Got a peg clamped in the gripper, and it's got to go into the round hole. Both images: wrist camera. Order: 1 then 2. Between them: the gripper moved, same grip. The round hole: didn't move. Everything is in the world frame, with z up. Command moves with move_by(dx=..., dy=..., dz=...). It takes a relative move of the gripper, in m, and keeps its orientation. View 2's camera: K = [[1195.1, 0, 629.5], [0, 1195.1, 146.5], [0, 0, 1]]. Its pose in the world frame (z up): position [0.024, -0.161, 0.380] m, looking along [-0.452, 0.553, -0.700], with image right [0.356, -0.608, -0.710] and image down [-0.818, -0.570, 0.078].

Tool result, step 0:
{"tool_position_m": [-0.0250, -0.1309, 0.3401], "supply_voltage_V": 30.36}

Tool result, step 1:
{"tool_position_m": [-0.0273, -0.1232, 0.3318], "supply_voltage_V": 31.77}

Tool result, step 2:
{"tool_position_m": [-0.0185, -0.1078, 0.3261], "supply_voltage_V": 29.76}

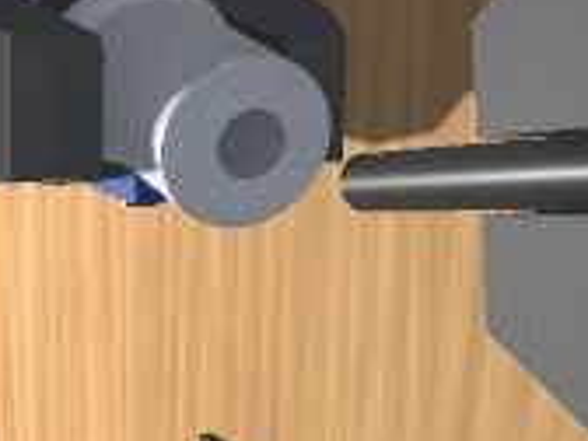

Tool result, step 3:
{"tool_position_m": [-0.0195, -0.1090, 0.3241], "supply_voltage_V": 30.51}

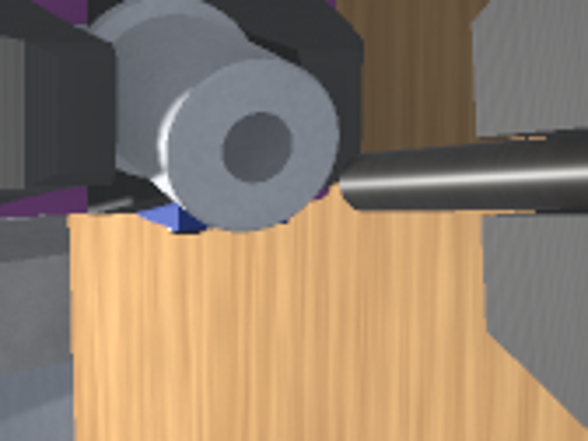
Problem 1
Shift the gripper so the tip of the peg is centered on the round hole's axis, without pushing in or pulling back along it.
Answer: move_by(dx=0.0004, dy=0.0005, dz=0.0056)
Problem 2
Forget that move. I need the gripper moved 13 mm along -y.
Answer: move_by(dx=0.0000, dy=-0.0130, dz=0.0000)
